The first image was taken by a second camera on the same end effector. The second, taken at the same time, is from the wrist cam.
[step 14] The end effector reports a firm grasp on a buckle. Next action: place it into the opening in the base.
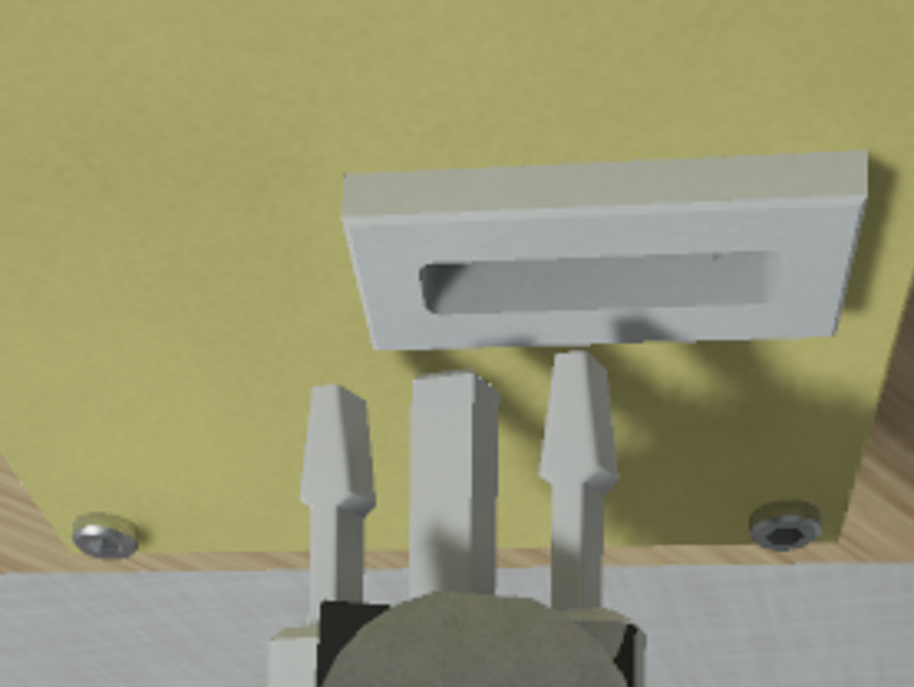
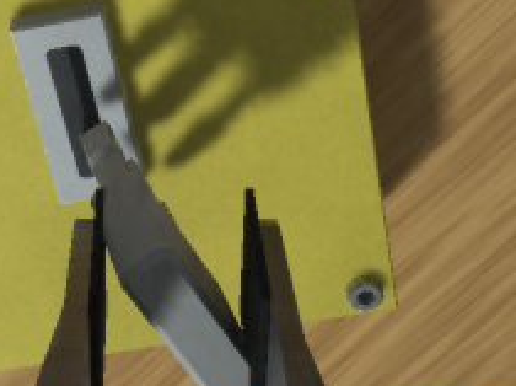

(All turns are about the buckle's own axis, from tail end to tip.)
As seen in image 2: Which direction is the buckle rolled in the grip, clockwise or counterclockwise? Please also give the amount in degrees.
30° counterclockwise

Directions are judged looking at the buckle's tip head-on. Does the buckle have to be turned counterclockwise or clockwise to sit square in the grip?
counterclockwise

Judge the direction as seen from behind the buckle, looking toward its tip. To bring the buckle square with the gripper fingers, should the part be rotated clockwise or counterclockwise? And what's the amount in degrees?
30° clockwise
